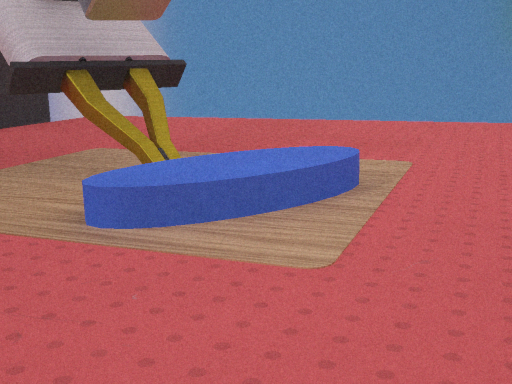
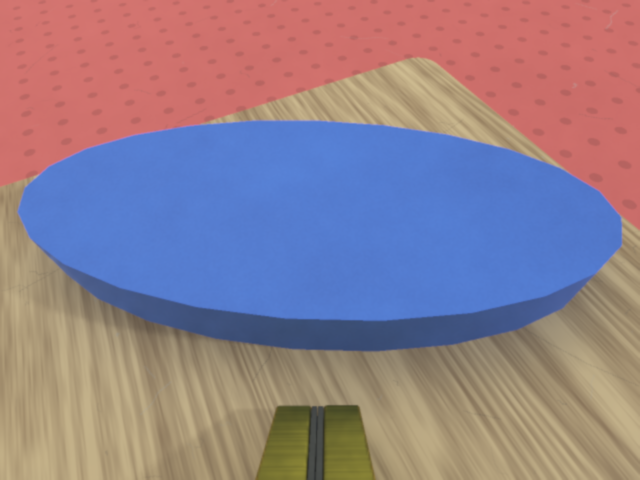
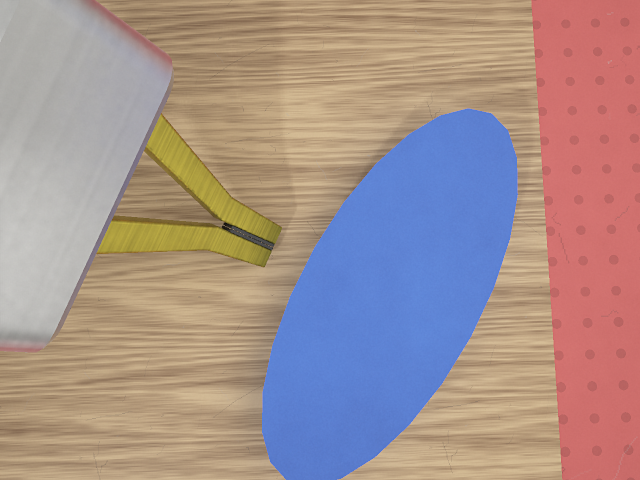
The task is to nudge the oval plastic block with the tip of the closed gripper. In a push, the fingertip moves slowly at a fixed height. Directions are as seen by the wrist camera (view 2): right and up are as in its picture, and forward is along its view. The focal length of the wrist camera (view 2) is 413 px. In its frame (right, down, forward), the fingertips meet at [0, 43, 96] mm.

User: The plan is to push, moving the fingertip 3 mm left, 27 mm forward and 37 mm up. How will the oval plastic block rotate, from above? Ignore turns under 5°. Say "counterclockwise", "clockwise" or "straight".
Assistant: straight

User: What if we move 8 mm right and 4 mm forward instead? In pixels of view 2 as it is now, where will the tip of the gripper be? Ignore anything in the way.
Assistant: [351, 415]

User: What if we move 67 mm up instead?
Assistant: [318, 134]
